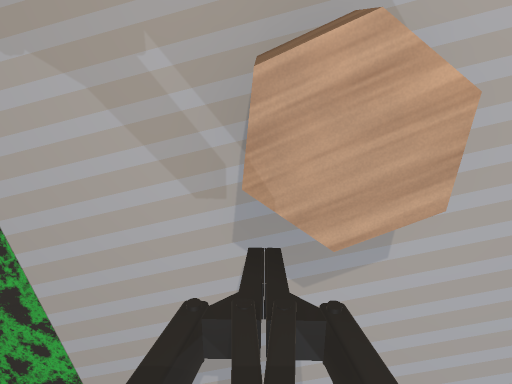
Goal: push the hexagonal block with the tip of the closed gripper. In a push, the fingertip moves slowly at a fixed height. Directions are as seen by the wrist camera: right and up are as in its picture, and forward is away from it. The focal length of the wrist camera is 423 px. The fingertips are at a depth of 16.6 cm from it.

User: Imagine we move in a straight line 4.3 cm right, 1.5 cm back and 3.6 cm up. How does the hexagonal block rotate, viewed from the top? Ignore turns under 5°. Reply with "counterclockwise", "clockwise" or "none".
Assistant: counterclockwise

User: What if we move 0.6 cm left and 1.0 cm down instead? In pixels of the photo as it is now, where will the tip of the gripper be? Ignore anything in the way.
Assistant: [249, 289]
